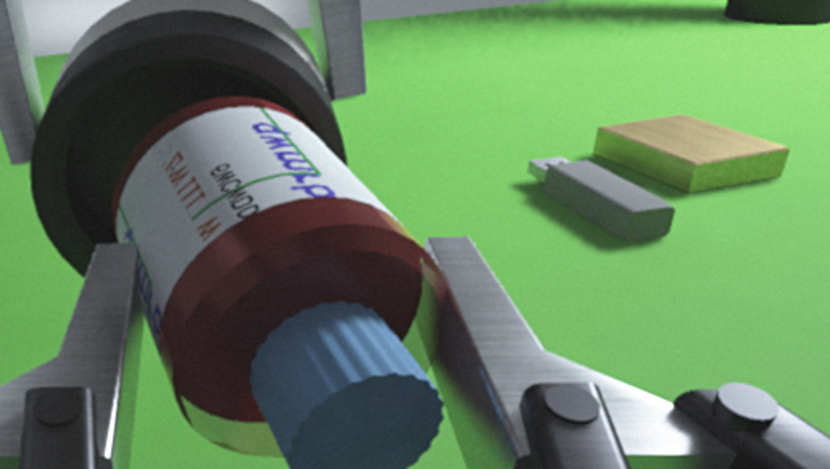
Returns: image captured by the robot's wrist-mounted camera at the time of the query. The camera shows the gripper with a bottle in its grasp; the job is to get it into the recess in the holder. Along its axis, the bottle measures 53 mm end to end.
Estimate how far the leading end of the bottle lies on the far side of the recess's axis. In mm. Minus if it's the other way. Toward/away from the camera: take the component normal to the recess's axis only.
-1.7
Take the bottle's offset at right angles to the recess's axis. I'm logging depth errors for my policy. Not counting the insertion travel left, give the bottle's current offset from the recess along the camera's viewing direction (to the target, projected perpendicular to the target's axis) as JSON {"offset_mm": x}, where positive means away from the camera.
{"offset_mm": -1.7}
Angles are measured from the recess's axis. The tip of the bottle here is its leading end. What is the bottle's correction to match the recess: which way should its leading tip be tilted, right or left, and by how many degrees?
Right, 16 degrees
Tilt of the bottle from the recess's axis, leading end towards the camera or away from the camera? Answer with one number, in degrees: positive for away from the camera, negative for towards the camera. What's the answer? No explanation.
+1
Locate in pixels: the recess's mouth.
(187, 191)
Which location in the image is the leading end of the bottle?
(217, 196)
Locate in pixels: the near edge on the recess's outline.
(186, 71)
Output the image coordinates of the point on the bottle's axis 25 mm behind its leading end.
(272, 285)
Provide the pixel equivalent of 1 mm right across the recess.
6.2
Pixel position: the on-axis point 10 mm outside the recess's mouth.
(186, 223)
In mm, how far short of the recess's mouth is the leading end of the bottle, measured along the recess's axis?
4.6 mm
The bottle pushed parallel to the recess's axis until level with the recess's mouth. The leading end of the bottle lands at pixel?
(216, 181)
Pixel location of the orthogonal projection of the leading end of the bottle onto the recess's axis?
(186, 205)
